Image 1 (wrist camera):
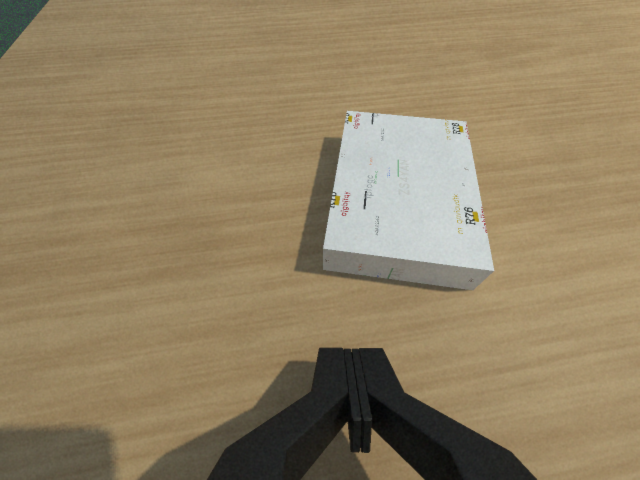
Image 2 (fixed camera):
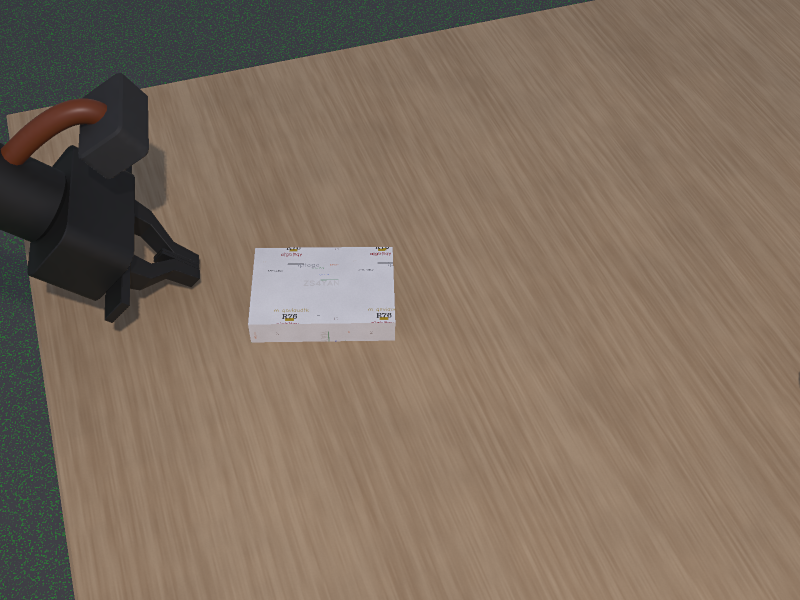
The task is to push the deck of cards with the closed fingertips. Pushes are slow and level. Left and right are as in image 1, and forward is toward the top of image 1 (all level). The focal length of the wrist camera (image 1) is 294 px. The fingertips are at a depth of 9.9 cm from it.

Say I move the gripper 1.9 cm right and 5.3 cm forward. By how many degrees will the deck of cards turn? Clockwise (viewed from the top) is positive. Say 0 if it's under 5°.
0

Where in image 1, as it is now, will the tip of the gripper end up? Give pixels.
[386, 231]

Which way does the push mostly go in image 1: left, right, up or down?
up
